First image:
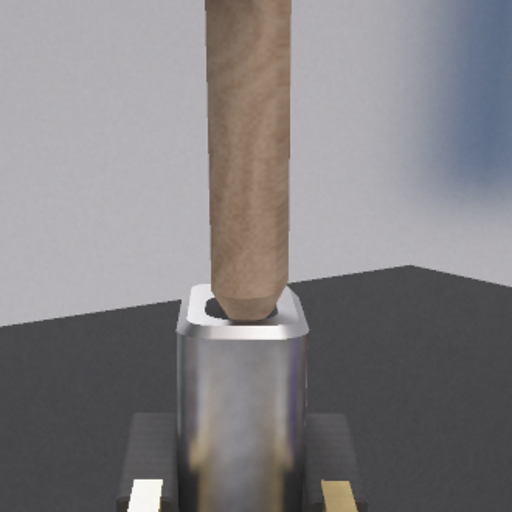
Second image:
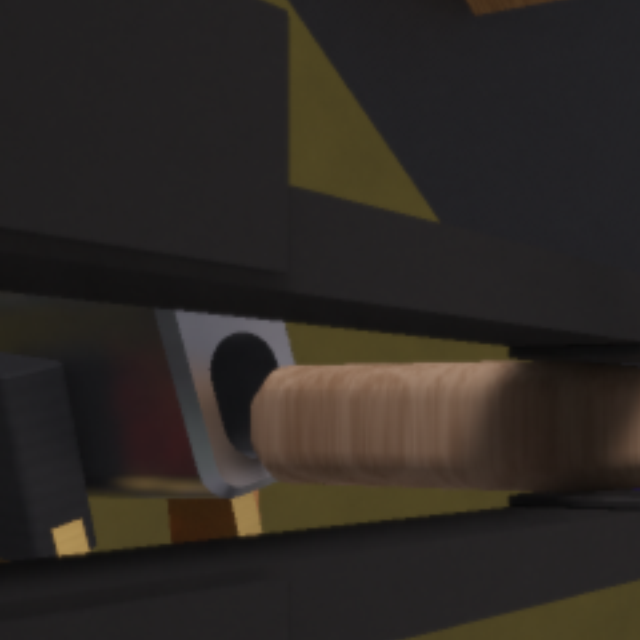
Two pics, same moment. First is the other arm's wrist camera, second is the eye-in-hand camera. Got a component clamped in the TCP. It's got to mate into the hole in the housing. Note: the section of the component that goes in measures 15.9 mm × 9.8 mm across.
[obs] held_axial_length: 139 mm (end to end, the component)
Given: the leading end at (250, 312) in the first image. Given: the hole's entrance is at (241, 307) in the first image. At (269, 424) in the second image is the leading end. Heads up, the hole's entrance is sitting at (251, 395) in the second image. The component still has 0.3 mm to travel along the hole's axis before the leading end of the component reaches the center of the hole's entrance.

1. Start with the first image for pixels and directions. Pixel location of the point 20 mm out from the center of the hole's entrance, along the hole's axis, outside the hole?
(242, 170)
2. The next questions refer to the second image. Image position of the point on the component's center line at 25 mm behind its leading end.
(413, 425)
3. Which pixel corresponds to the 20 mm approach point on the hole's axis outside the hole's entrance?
(368, 390)
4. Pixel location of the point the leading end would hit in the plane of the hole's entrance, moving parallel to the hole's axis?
(267, 424)
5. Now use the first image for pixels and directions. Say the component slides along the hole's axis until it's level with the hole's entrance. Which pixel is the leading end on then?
(250, 314)
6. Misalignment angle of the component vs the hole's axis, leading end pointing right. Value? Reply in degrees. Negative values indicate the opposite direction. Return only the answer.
1
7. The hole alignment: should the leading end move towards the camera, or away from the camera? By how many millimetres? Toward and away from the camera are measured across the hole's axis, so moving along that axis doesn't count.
4.5 mm away
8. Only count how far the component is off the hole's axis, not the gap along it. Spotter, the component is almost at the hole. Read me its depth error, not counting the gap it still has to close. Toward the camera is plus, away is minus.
+4.5 mm
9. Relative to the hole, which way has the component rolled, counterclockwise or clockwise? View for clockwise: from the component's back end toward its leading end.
clockwise
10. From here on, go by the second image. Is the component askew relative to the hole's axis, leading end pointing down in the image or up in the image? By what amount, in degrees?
1° up
